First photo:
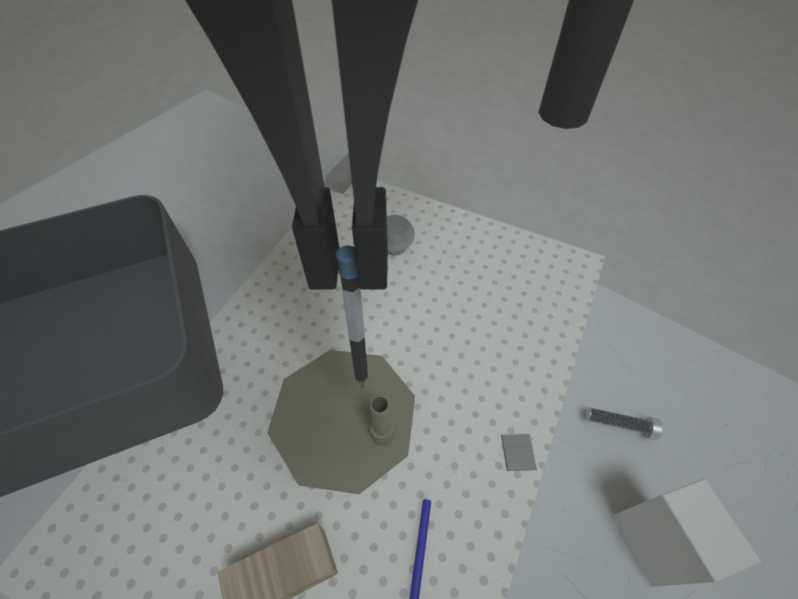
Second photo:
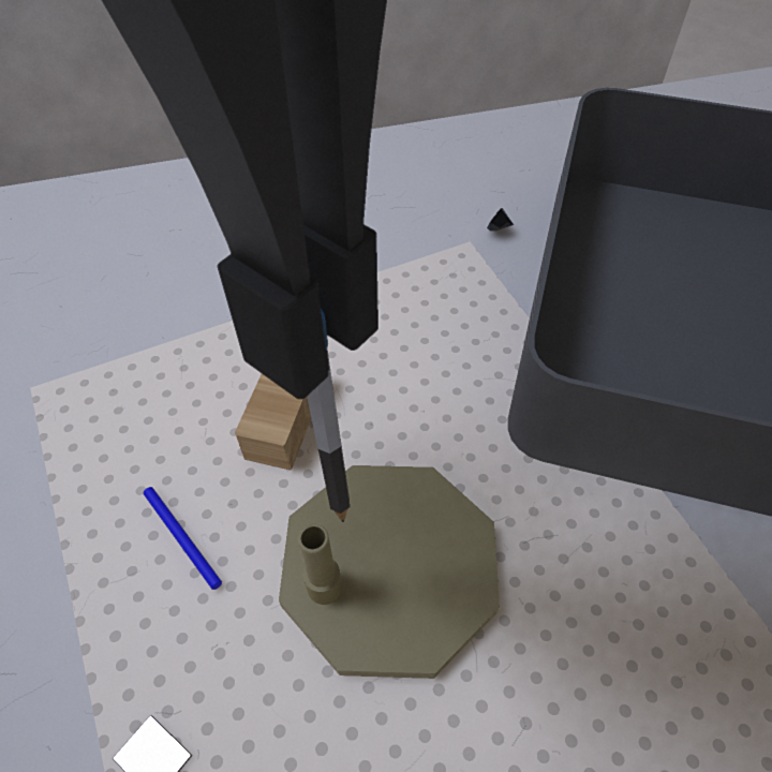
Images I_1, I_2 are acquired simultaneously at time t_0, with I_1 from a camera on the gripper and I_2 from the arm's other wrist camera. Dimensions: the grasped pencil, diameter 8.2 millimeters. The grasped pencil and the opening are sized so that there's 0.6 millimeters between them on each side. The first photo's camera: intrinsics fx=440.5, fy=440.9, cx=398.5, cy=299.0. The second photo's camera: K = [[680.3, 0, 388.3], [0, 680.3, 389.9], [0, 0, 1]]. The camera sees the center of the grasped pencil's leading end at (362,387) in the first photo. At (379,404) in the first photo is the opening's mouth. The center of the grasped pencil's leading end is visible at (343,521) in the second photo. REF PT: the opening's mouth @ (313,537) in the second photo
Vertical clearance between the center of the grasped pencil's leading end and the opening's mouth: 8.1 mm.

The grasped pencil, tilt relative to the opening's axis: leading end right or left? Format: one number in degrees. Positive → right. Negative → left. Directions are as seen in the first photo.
-1.2
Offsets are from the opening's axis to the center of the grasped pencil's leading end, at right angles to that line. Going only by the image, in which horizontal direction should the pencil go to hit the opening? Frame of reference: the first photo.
Rightward
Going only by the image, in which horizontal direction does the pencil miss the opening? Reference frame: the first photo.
Leftward
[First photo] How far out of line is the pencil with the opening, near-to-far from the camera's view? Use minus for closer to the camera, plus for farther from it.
+8.8 mm
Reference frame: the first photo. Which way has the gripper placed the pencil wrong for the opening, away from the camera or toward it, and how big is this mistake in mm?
Away from the camera, 8.8 mm.
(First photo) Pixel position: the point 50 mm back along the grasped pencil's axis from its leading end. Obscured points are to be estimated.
(357,346)
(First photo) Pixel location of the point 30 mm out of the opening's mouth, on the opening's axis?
(377,383)
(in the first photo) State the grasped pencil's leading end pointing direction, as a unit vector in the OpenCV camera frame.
[-0.02, 0.57, 0.82]
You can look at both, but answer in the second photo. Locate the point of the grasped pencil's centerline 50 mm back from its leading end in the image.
(332,458)
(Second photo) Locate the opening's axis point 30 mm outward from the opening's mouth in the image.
(305,503)
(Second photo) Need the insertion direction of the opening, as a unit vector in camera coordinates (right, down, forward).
[0.00, 0.58, 0.82]
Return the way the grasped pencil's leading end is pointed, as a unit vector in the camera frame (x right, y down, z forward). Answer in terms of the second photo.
[0.02, 0.56, 0.83]
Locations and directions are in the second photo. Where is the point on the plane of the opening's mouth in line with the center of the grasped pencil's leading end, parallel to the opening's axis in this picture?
(344,530)
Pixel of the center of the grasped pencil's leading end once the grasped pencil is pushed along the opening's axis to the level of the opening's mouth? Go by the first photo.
(363,392)
